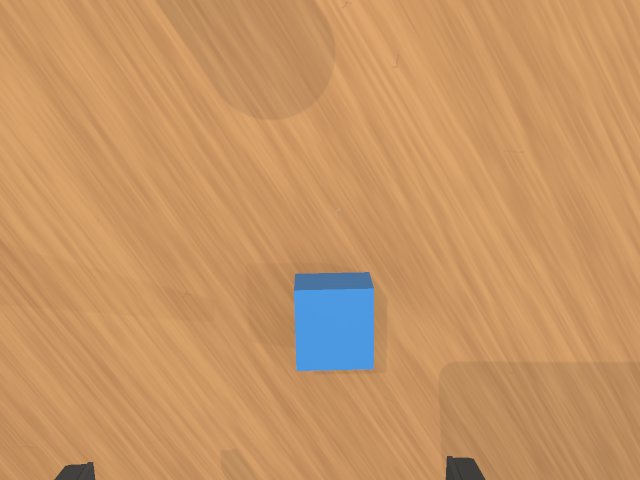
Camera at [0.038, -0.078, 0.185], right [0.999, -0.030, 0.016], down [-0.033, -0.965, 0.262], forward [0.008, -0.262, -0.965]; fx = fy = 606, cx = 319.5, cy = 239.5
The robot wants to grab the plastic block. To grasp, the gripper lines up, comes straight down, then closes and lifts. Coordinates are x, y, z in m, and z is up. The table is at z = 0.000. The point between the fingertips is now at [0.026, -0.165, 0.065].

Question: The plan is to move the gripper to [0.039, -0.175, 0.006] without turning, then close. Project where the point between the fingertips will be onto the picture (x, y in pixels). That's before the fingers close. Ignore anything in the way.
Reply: [324, 380]

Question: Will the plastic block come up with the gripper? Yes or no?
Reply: No

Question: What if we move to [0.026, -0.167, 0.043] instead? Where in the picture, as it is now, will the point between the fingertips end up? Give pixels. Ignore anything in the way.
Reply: [276, 427]

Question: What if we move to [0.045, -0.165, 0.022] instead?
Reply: [343, 377]
